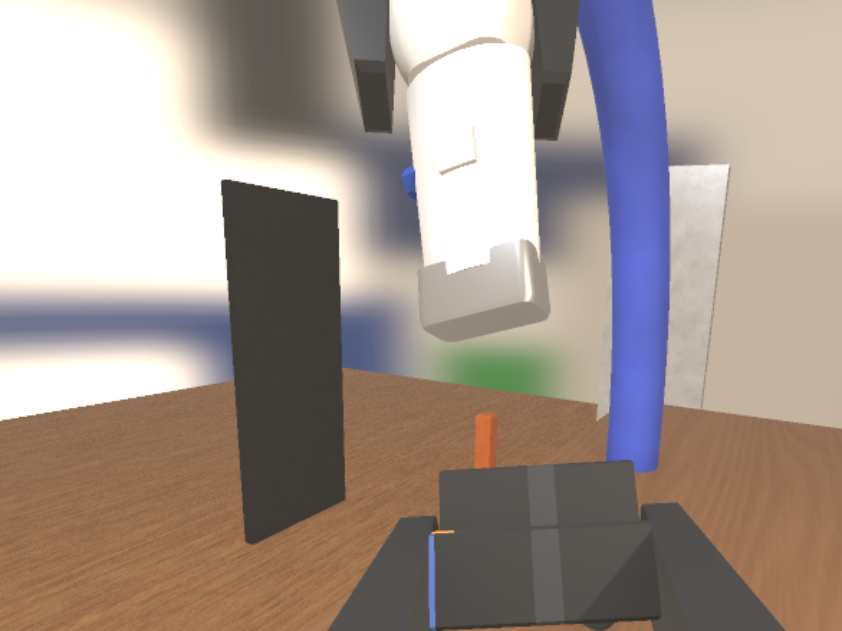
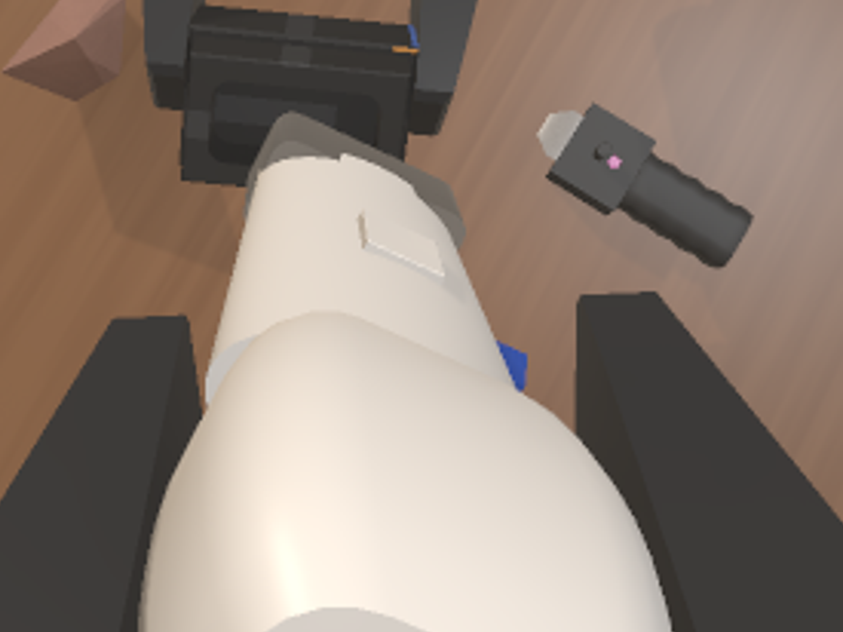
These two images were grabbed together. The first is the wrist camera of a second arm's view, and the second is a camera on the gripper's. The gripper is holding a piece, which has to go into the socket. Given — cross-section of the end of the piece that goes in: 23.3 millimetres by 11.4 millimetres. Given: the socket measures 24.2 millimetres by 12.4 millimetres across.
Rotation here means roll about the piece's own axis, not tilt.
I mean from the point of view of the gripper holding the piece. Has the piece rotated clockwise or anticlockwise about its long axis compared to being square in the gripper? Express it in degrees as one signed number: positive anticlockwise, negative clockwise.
-30.2
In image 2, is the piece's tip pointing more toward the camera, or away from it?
Away
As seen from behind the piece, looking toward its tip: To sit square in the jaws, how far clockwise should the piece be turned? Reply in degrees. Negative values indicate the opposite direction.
-30.2
